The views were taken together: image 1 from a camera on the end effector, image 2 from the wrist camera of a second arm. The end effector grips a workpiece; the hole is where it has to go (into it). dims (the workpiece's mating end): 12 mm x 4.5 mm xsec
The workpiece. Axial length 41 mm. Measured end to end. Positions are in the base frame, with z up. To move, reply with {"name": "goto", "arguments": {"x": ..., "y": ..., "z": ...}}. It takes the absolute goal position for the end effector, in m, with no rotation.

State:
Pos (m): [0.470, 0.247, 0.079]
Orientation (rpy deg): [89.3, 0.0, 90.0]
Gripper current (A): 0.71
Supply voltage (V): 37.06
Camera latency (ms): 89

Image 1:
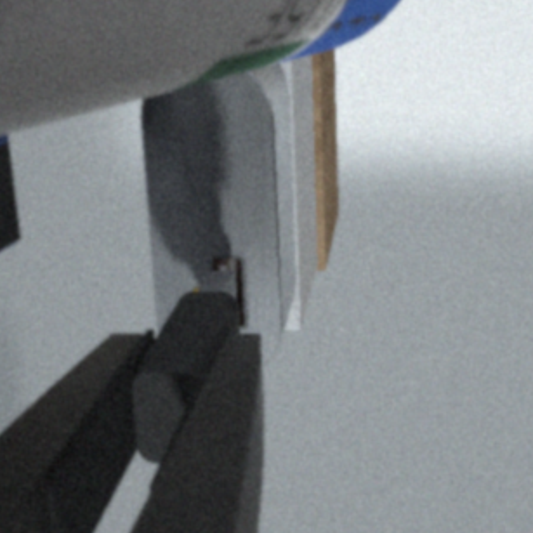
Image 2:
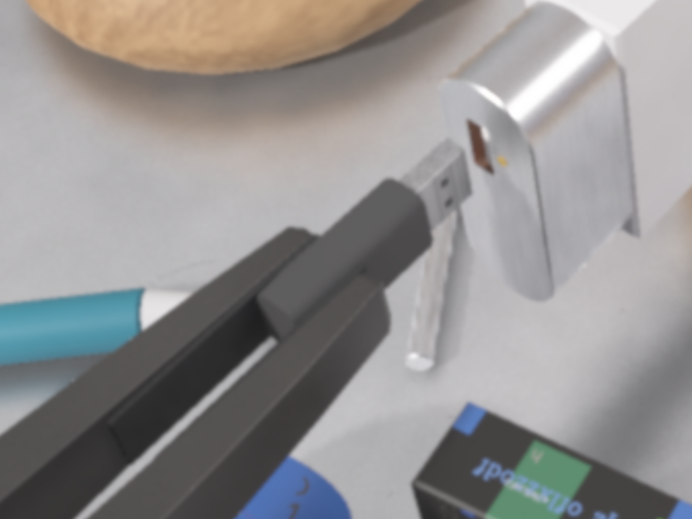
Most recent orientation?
[89.3, 0.0, 90.0]
